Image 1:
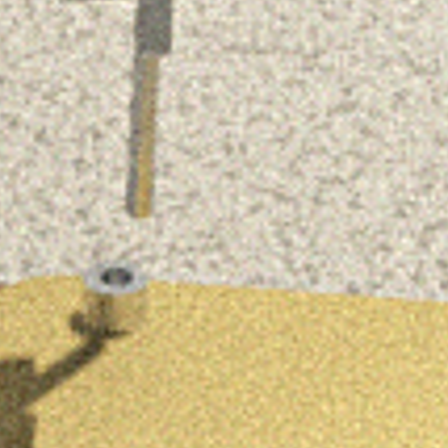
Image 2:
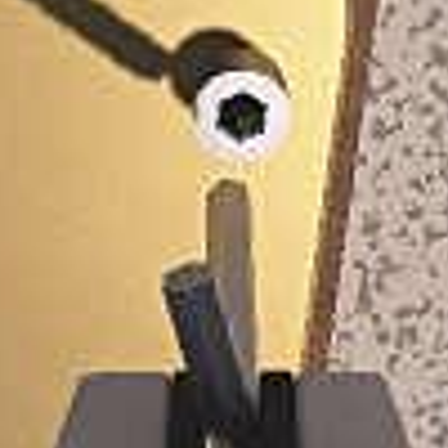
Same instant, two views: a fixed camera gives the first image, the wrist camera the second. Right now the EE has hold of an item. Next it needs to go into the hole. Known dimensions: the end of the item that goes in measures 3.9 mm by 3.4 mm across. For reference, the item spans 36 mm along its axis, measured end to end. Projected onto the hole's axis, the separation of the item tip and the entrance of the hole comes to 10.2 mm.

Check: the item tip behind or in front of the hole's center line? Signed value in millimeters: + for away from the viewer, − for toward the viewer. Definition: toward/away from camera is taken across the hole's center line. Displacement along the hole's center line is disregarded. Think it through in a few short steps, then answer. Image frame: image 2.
Image 2: leading end at [229, 196], hole at [241, 116]
Image 1: leading end at [139, 214], hole at [115, 276]
Let g be the gap along the axis, d the offset away from image 2's camera, and s the offset to the right in image 2
s ≈ -1.3 mm
In image 2 it looks 6.6 mm out along the axis: 0.38 g + 0.92 d + 0.01 s = 6.6
In image 1 it looks 8.0 mm out along the axis: 0.85 g + 0.02 d + 0.53 s = 8.0
Solving: g = 10.2 mm, d = 3.0 mm
So: 3.0
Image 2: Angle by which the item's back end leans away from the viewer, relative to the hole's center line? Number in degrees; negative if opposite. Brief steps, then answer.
If it were straight, the item would be seen about 25° from end-on
It's seen about 27° from end-on
Its back end leans 27 - 25 = 2° away from the viewer, so its leading end points toward the viewer
So: 2
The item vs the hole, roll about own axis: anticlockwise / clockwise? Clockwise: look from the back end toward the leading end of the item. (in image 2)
Anticlockwise
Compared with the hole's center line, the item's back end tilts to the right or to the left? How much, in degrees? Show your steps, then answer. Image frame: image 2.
Leading end at [229, 196]
30 mm back along its center line: [232, 396]
If it were straight, that would be at [234, 380]
The difference has a component of 1.8 px to the left
At about 14.48 px/mm, that's 1.8 / 14.48 = 0.1 mm
Its back end leans asin(0.1 / 30) = 0° that way
So: 0°
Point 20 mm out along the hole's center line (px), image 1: [116, 142]
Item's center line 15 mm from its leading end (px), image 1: [144, 113]
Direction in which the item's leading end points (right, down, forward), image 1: [-0.01, 0.92, 0.40]
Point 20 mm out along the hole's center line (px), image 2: [245, 214]
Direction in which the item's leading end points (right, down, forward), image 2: [-0.01, -0.28, 0.96]
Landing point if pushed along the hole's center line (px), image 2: [228, 148]
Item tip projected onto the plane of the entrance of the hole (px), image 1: [138, 281]
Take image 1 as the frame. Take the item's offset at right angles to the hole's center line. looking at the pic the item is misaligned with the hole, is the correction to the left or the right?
to the left
